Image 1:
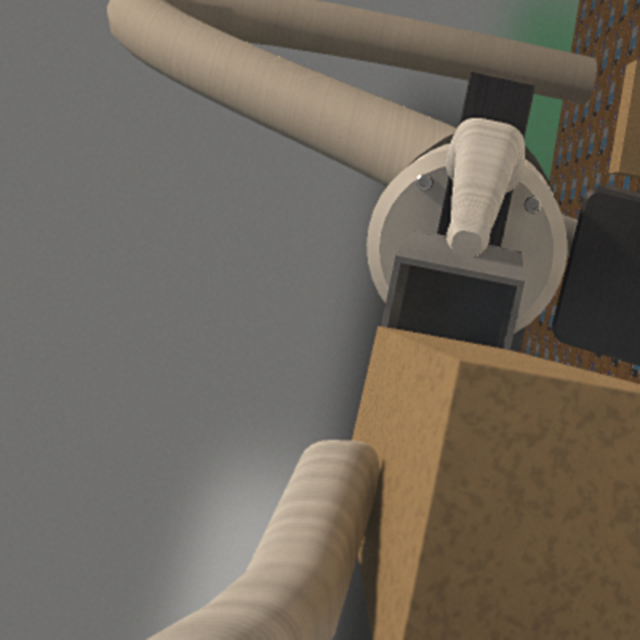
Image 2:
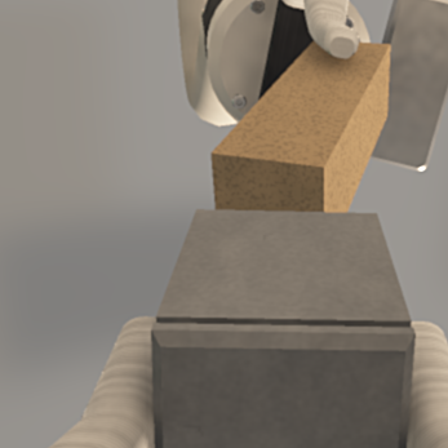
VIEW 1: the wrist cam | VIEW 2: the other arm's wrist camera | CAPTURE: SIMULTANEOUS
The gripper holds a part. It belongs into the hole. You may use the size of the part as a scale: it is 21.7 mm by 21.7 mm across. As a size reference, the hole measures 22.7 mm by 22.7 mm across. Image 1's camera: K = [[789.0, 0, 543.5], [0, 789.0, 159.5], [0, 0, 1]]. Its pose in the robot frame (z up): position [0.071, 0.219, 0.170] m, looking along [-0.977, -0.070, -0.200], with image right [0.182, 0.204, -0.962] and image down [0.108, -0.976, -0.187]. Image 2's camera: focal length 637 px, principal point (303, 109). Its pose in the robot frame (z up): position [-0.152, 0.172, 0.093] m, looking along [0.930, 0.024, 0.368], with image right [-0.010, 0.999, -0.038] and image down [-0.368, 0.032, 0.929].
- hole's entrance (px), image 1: (447, 331)
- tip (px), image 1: (431, 408)
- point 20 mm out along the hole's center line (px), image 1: (438, 367)
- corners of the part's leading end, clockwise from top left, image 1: (378, 325), (511, 350), (484, 491), (344, 471)
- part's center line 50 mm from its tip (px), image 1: (502, 477)
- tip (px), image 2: (268, 211)
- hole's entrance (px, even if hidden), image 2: (284, 292)
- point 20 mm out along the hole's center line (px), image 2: (286, 233)
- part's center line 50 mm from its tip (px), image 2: (331, 109)
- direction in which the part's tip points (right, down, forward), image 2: [-0.28, 0.38, -0.88]
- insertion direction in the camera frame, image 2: [0.02, 0.24, -0.97]
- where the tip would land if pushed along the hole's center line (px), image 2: (260, 290)
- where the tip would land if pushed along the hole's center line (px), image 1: (444, 349)
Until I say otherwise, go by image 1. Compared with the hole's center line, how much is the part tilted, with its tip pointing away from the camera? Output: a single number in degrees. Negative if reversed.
17
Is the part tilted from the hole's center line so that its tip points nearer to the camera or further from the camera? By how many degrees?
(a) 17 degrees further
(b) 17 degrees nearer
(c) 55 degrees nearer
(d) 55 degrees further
a
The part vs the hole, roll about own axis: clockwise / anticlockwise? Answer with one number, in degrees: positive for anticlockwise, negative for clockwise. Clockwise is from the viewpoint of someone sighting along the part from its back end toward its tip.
-1
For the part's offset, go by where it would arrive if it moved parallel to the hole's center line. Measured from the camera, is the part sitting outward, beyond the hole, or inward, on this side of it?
Outward
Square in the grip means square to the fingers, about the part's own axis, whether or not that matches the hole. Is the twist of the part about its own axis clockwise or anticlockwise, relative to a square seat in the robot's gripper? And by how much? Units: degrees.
clockwise, 9 degrees
